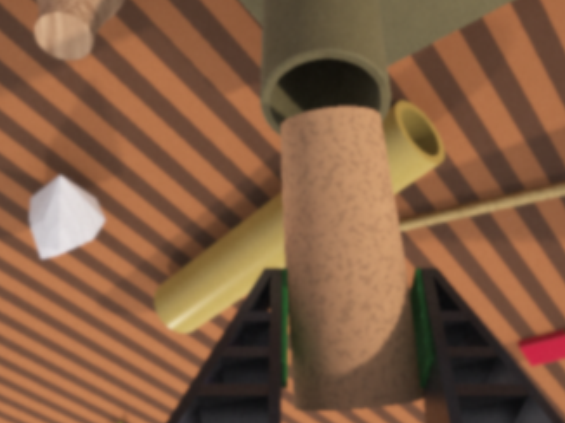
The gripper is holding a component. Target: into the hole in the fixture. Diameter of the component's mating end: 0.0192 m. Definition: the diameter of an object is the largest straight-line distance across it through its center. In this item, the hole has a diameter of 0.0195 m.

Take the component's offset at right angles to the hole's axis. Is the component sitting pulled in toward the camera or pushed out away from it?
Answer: Pulled in toward the camera, 2 mm.
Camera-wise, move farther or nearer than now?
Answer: Farther
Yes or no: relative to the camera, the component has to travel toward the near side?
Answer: No
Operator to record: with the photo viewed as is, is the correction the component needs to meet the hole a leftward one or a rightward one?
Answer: Leftward
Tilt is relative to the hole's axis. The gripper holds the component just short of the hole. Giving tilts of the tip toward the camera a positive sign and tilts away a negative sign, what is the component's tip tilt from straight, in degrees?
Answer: +31°
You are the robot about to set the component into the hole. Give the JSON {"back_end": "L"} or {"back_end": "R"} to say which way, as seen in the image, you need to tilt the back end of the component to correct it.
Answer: {"back_end": "L"}
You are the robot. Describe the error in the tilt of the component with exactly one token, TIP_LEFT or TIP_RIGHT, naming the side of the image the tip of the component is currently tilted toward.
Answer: TIP_LEFT
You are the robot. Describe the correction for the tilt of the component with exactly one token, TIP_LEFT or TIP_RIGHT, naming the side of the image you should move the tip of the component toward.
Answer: TIP_RIGHT
